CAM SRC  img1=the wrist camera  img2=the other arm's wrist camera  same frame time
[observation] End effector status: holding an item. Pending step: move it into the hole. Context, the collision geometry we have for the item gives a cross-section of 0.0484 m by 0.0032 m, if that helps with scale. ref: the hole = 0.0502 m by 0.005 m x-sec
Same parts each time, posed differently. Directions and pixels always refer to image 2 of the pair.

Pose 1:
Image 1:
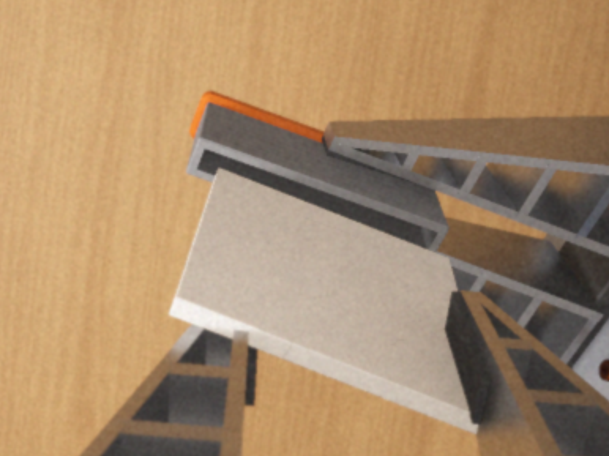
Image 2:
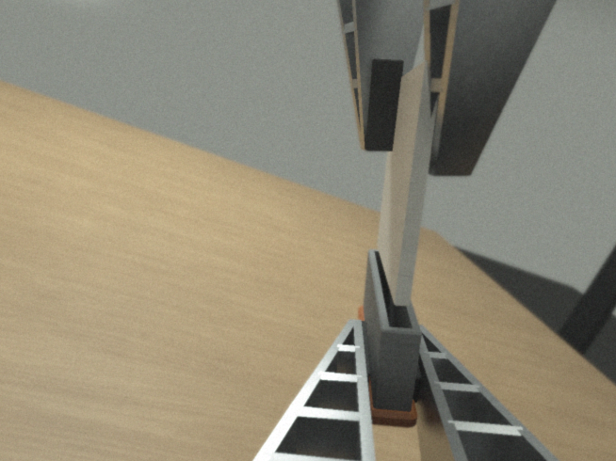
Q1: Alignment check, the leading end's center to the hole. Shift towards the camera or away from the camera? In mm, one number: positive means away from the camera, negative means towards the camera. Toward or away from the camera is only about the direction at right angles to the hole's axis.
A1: +3

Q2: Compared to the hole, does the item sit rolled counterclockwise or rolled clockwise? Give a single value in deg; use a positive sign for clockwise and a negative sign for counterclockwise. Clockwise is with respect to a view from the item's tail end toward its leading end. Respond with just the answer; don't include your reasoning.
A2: +0.2

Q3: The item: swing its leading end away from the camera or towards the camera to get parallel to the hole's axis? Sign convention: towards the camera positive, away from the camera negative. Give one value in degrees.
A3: -3.9

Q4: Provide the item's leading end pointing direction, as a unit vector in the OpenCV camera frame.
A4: [-0.06, 0.96, 0.28]

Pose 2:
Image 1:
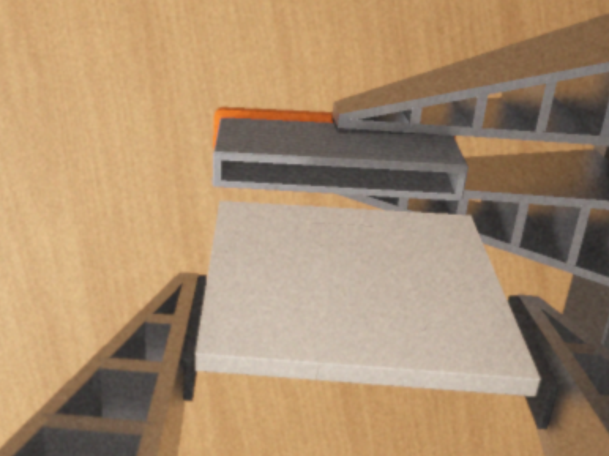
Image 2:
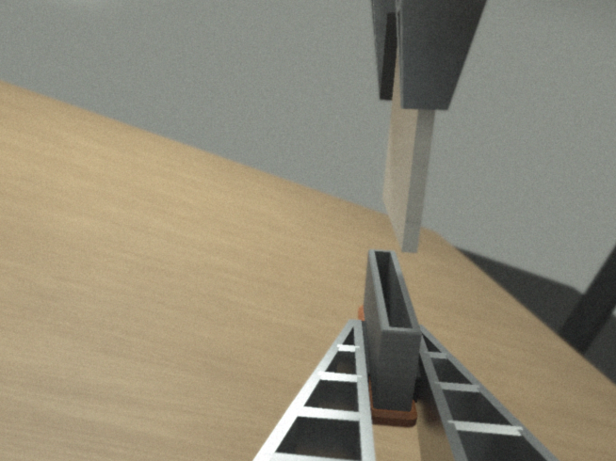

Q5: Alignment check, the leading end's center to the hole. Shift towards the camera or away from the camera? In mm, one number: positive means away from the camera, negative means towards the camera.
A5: 0

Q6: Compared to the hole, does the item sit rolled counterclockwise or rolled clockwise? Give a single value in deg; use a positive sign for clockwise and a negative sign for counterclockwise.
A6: 0.0

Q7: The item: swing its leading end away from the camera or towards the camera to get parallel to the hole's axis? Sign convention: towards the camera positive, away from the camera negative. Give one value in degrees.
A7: 0.0

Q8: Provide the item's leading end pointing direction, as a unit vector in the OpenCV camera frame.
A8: [-0.03, 0.94, 0.34]

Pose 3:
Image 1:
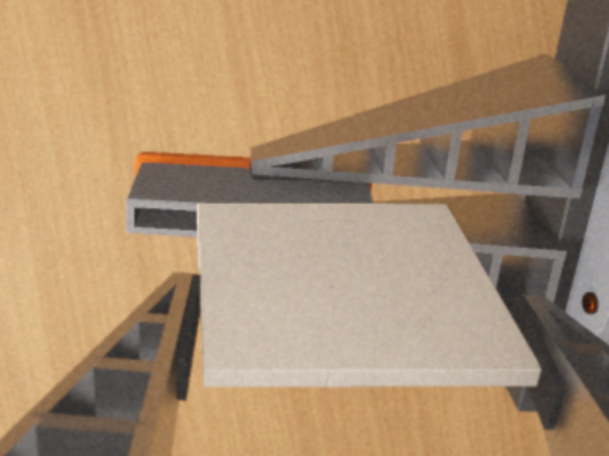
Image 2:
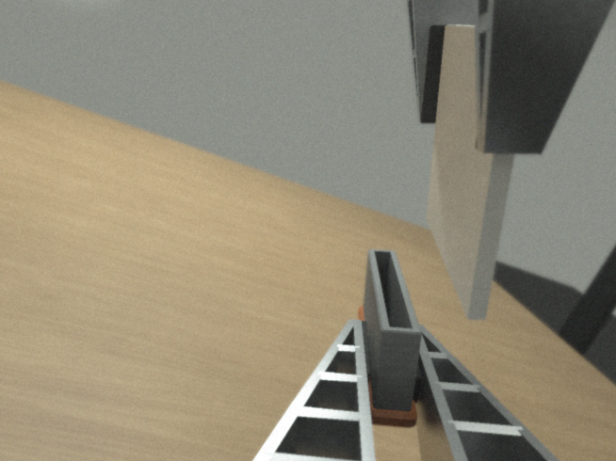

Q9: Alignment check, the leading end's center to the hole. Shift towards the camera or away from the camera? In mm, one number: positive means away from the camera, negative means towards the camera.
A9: +12

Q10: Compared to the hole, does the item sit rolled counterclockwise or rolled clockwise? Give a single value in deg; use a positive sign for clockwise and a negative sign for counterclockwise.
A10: 0.0

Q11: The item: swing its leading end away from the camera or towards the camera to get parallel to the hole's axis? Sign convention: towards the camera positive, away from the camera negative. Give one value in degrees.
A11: +7.2

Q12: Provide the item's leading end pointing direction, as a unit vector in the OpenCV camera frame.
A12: [0.03, 0.90, 0.44]
